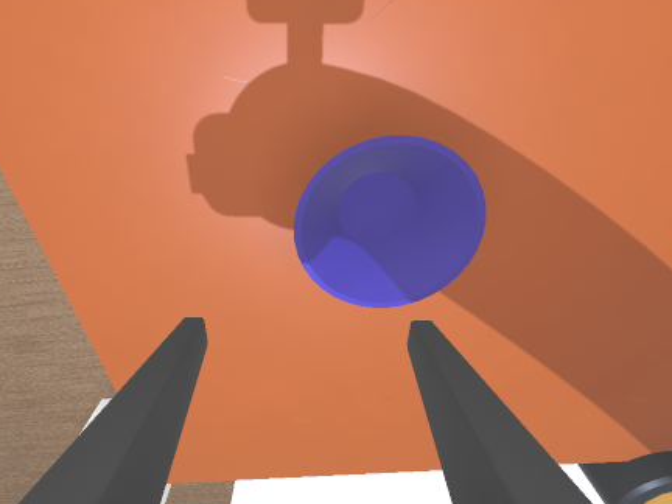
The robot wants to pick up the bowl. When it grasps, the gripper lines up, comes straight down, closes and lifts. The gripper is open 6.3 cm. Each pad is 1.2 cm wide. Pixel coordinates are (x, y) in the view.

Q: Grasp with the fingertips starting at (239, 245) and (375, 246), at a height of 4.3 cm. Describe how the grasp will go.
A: The fingers miss it, and close on air.
